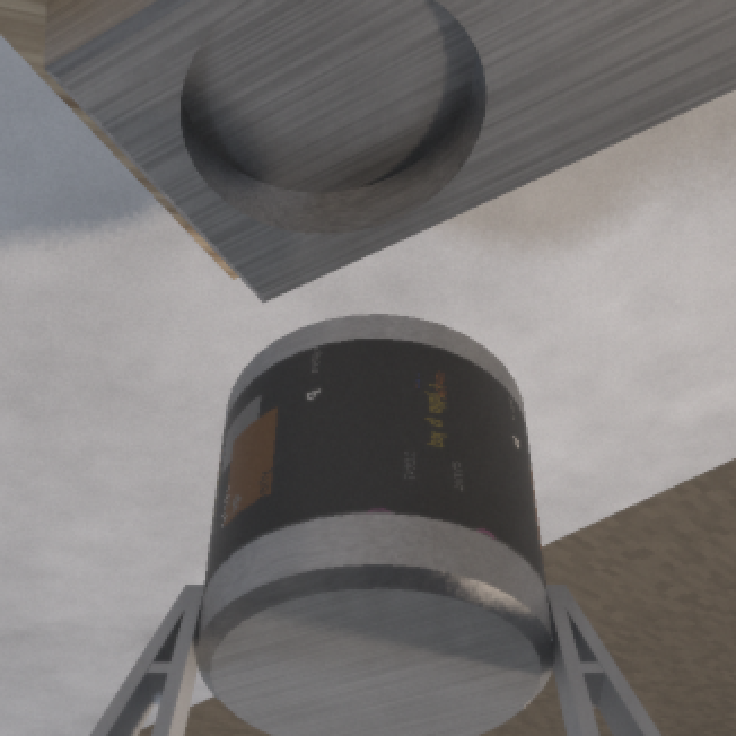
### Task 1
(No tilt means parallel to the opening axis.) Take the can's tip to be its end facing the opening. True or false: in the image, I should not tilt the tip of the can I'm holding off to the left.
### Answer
False

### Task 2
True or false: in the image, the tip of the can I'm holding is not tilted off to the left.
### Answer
True

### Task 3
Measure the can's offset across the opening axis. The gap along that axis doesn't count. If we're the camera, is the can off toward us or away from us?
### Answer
away from us

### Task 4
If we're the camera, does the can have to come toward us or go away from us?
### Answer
toward us

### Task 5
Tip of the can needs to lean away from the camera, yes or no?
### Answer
No

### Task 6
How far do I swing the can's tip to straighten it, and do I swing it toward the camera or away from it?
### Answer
9.7°, toward the camera
